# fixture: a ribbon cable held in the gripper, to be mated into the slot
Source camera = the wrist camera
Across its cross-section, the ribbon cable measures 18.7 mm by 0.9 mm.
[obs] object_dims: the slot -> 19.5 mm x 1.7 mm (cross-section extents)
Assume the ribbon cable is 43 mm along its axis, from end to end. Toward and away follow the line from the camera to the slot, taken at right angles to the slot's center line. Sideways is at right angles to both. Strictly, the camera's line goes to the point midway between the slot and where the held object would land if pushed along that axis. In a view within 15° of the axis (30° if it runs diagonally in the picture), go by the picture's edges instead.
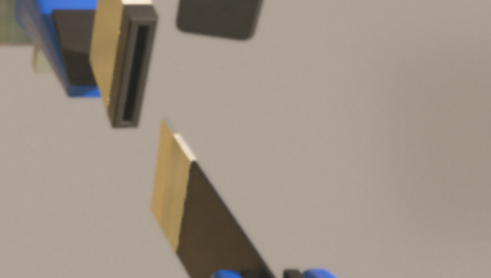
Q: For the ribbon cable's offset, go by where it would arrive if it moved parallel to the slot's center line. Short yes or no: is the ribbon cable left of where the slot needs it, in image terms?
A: Yes
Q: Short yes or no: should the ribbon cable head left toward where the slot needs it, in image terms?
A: No
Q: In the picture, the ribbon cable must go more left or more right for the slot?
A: More right
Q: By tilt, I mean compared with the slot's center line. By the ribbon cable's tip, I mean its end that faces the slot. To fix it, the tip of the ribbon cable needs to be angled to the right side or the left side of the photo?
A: It needs to be angled to the right side.
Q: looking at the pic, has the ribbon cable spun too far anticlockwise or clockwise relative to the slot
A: anticlockwise
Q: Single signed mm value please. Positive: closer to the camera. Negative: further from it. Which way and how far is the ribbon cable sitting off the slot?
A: -5
